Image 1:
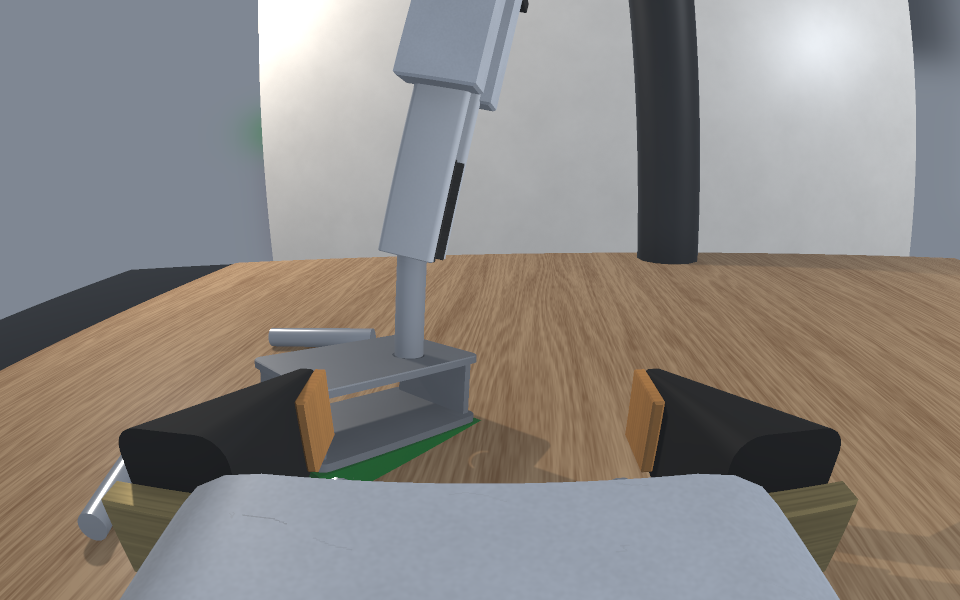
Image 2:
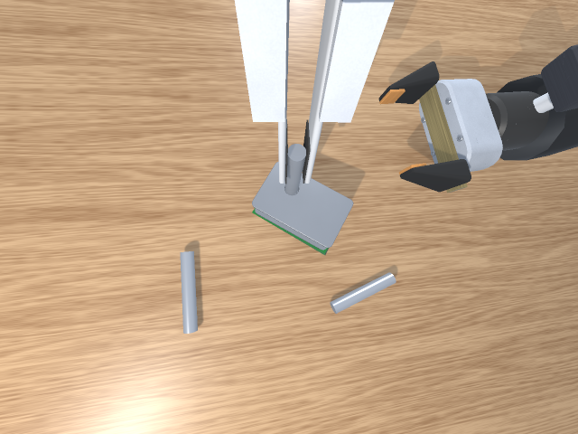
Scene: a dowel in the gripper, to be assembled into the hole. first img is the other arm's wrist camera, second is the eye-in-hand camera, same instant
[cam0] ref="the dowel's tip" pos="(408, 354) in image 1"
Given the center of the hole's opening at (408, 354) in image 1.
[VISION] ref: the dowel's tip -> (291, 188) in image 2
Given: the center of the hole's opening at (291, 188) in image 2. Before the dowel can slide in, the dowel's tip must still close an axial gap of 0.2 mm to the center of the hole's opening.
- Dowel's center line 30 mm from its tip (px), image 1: (411, 278)
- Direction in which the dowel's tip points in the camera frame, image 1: [-0.06, 0.99, 0.16]
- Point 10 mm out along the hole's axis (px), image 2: (292, 184)
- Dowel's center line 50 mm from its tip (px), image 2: (295, 164)
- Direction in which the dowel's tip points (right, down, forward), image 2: [-0.03, 0.20, 0.98]
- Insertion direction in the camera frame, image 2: [-0.03, 0.20, 0.98]
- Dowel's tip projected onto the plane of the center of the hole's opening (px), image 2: (291, 188)
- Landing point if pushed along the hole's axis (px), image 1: (408, 354)
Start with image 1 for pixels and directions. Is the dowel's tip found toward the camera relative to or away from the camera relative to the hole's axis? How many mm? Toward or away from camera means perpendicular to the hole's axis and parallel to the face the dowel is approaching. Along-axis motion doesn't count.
0.0 mm
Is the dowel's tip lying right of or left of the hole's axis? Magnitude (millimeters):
Right, 0.2 mm
